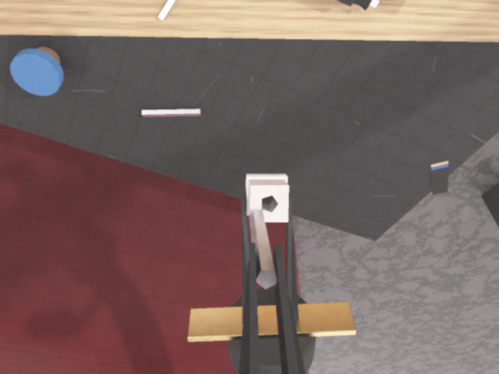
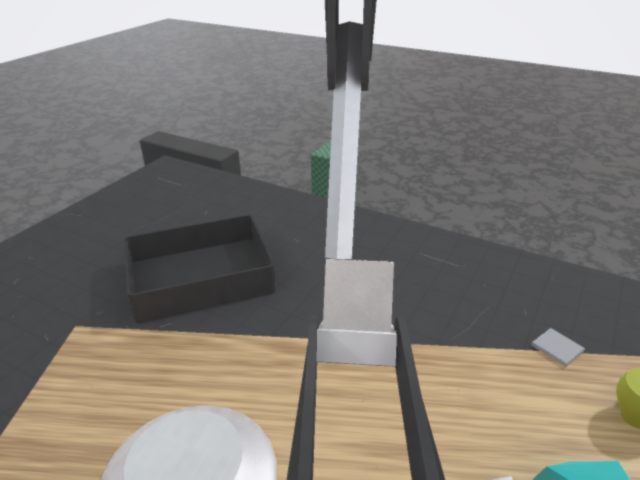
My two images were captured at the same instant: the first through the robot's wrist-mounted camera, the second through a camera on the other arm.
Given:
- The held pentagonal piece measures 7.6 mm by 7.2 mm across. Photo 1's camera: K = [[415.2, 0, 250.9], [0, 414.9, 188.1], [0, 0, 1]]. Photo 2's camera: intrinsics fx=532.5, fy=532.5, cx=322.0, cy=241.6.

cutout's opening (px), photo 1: [269, 203]
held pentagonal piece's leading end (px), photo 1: [256, 215]
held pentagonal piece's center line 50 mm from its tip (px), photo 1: [263, 260]
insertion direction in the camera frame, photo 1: [-0.03, -0.18, 0.98]
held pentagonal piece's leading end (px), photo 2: [338, 257]
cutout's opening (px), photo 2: [359, 260]
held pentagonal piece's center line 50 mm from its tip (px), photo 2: [348, 79]
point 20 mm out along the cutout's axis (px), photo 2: [362, 193]
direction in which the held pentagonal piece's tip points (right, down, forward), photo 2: [-0.05, 1.00, 0.08]
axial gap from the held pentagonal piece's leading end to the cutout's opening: 0.5 mm
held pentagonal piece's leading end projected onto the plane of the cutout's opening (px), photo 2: [338, 259]
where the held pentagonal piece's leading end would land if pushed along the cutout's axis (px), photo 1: [256, 215]
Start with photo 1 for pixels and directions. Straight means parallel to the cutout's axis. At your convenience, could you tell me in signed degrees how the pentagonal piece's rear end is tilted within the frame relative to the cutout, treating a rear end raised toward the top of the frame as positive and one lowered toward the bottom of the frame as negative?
-6°
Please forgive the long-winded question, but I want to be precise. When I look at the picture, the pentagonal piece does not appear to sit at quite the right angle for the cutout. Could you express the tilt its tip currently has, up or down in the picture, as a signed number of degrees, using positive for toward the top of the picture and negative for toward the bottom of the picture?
+6°
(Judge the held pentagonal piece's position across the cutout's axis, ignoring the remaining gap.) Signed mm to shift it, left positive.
-6.0 mm
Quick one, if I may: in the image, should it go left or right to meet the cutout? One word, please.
right
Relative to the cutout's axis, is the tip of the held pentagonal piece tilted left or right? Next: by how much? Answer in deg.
left, 1°
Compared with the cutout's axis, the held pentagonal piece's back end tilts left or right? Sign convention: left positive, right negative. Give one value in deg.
-1
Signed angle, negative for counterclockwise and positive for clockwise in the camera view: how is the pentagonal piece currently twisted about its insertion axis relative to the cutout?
24°
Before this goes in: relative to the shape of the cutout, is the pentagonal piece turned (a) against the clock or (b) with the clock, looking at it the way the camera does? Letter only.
b
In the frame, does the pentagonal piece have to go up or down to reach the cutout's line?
It has to go up in the frame.
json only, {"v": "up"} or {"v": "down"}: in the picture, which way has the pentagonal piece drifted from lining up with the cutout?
{"v": "down"}
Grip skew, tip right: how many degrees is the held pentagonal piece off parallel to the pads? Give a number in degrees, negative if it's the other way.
-1
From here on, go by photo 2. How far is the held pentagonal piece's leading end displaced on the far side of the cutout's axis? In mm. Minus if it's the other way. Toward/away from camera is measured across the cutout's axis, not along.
-5.6
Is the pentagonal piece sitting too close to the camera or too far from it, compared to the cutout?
Too close
